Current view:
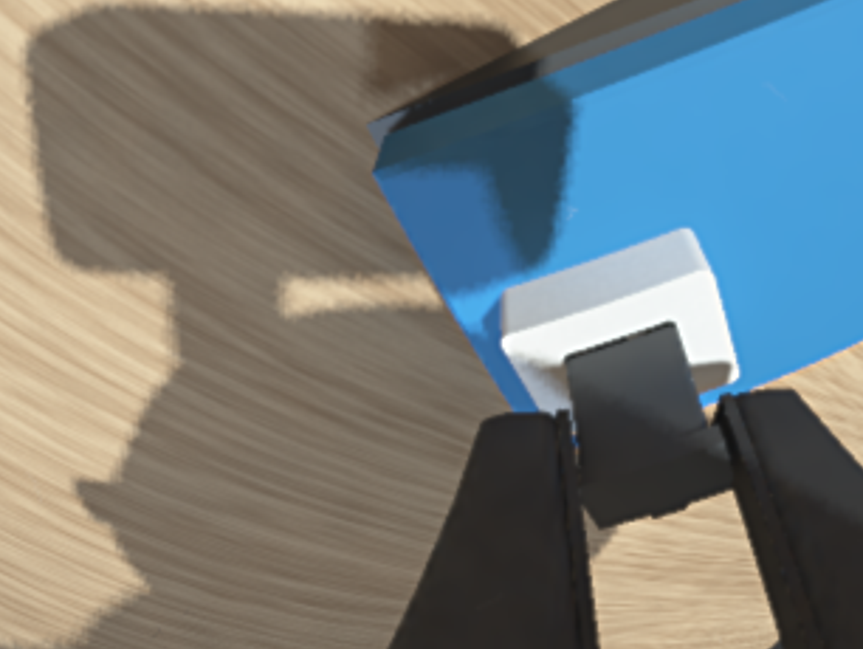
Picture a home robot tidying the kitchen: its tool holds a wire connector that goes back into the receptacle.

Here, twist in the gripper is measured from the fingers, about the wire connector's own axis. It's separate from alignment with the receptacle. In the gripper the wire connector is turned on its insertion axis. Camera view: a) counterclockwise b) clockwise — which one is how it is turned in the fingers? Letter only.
a
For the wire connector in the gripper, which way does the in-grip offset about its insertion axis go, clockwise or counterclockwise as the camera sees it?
counterclockwise
